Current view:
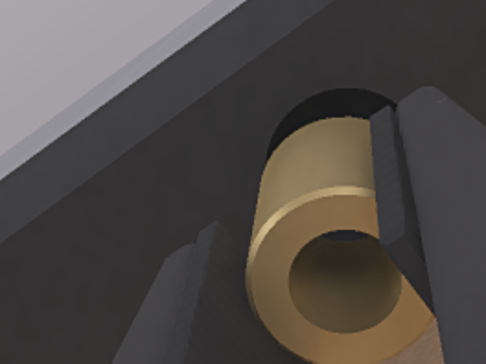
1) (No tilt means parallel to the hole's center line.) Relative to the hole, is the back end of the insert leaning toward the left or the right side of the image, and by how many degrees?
Toward the left side, 7 degrees
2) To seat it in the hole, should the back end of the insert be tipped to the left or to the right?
right
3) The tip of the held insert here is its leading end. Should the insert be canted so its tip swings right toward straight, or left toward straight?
Left
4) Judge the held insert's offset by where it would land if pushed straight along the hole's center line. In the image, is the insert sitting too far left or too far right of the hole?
Left
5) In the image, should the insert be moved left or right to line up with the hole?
Right
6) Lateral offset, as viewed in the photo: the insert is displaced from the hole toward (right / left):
Left
